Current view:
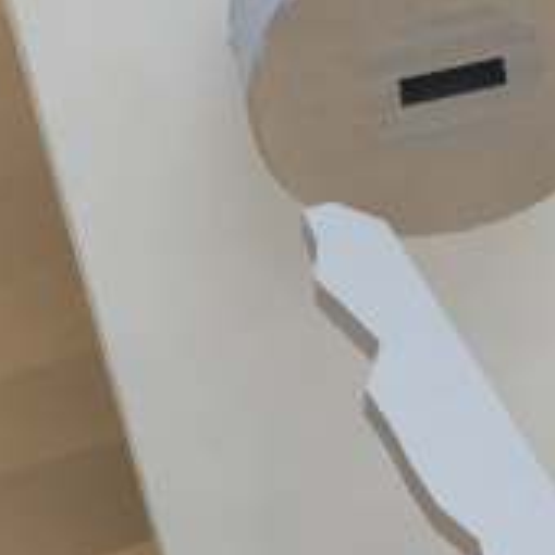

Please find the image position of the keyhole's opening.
[452, 81]
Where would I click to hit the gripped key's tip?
[316, 218]
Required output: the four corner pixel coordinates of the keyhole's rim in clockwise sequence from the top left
[398, 79], [504, 55], [505, 84], [401, 107]
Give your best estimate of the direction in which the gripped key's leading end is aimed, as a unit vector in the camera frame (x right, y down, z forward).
[-0.35, -0.74, 0.57]
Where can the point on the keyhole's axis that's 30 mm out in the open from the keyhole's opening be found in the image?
[550, 383]
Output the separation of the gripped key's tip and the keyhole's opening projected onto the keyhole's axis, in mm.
14.3 mm
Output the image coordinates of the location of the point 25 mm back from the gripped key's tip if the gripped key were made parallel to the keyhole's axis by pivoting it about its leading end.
[387, 501]
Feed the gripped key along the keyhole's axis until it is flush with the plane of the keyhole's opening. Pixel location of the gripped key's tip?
[282, 81]
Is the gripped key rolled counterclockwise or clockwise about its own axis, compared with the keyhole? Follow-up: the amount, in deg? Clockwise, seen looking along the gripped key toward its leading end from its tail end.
Clockwise, 9°
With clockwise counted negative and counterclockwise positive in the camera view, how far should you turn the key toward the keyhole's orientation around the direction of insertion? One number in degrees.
+9°
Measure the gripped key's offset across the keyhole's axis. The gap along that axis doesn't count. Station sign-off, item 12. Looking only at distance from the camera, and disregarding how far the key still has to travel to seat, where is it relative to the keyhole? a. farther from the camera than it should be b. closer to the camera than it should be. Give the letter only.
b
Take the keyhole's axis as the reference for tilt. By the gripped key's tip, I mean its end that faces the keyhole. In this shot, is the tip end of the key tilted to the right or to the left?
It's tilted to the left.
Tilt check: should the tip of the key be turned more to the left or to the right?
right
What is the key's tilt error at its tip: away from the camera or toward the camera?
The tip is off by 4° toward the camera.
